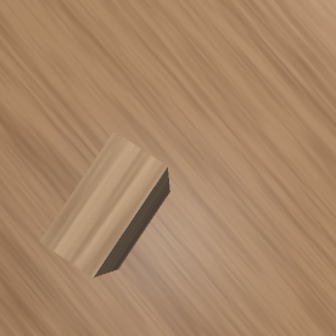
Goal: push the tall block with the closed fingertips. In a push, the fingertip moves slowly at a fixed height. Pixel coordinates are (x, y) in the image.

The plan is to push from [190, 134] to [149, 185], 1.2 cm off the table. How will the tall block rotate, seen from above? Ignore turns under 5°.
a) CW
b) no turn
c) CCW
b
